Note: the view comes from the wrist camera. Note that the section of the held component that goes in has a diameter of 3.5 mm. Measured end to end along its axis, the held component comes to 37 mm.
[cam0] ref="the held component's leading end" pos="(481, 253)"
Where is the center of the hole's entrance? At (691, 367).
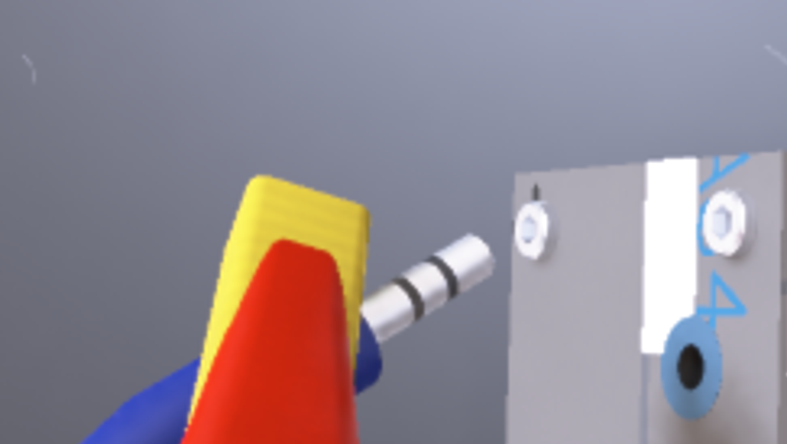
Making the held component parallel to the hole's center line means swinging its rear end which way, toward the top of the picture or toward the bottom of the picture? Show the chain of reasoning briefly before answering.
Leading end at (481, 253)
20 mm back along its center line: (280, 375)
If it were straight, that would be at (239, 240)
The difference has a component of 133.9 px toward the bottom of the picture
At about 14.19 px/mm, that's 133.9 / 14.19 = 9.4 mm
Its rear end leans asin(9.4 / 20) = 28° that way, so its leading end points toward the top of the picture
Answer: up
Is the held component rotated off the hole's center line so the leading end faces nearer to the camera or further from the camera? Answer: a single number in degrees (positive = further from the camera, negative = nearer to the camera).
8
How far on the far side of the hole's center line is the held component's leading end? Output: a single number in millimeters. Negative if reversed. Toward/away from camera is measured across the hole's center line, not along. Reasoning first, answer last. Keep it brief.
Leading end at (481, 253), hole at (691, 367)
Gap along the axis ≈ 21.2 mm
Pushed straight in, it lands at (707, 265)
Its miss has a component of 13.8 px nearer to the camera
Scale that way ≈ 7.31 px/mm
Offset = 13.8 / 7.31 = 1.9 mm
Answer: -1.9
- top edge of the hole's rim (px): (691, 344)
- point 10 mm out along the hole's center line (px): (588, 364)
